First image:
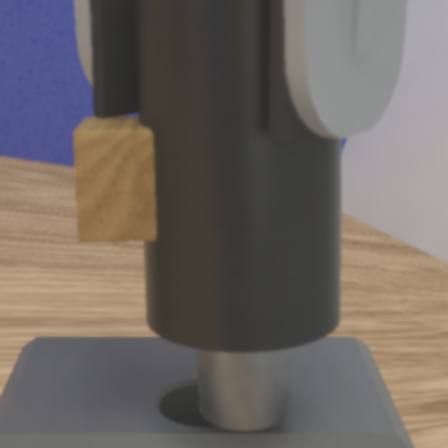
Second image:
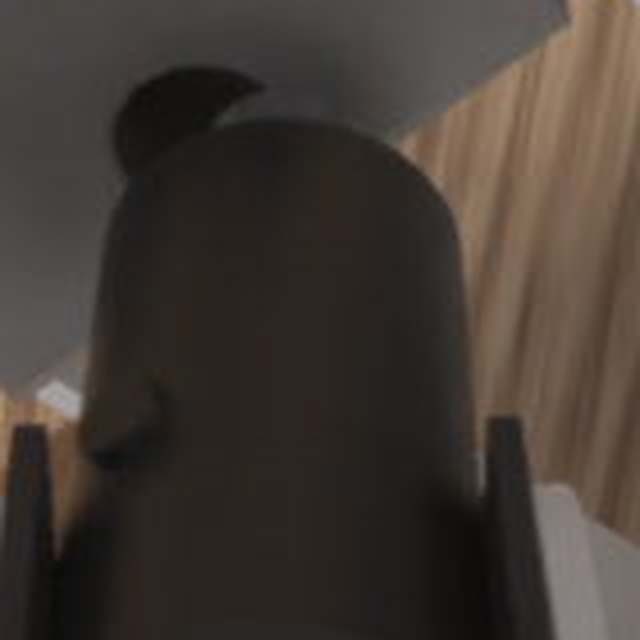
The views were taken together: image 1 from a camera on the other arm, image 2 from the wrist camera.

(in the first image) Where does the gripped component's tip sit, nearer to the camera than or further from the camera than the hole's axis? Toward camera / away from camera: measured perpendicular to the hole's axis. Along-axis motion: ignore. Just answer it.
Nearer

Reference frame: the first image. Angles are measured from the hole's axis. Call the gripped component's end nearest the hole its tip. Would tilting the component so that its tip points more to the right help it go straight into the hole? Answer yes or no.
no

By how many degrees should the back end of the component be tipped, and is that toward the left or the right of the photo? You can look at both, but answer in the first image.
1.6°, toward the right.

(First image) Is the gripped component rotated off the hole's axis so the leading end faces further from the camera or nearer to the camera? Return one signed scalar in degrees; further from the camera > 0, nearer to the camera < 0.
-1.4

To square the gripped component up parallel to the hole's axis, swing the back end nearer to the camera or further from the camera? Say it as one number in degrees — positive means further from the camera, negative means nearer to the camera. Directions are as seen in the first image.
-1.4

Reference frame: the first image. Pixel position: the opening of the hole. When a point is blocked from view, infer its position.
x=207, y=401

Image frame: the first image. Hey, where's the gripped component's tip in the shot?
x=244, y=410

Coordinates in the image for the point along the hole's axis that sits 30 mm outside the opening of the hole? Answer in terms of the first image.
x=207, y=155

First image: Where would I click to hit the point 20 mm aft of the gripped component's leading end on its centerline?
x=241, y=242

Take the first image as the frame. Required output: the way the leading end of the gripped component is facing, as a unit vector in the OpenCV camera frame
[0.03, 0.98, 0.17]

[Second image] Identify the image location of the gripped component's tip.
x=286, y=150

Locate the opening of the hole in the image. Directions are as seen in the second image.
x=200, y=144

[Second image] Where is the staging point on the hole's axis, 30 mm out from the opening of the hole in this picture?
x=189, y=482

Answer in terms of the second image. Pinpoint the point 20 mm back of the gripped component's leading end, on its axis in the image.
x=279, y=362

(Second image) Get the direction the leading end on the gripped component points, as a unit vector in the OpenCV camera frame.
[0.01, -0.45, 0.89]

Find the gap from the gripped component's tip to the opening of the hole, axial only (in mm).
1

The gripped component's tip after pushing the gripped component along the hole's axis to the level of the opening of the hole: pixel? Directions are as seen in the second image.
x=286, y=143

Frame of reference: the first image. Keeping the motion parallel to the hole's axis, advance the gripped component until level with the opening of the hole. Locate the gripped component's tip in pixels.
x=244, y=416

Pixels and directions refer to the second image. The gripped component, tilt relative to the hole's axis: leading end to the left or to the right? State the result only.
Right

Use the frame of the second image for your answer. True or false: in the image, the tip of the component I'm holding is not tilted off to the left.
True
